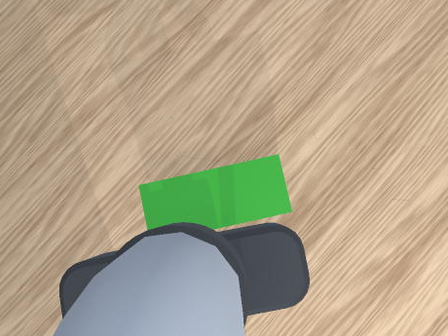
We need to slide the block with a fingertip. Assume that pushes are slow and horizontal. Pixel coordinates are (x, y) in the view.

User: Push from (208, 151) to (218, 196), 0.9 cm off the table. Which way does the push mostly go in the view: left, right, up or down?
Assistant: down

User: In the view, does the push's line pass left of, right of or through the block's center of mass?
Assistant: Through it

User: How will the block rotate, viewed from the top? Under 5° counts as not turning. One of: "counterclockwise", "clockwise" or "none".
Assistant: none
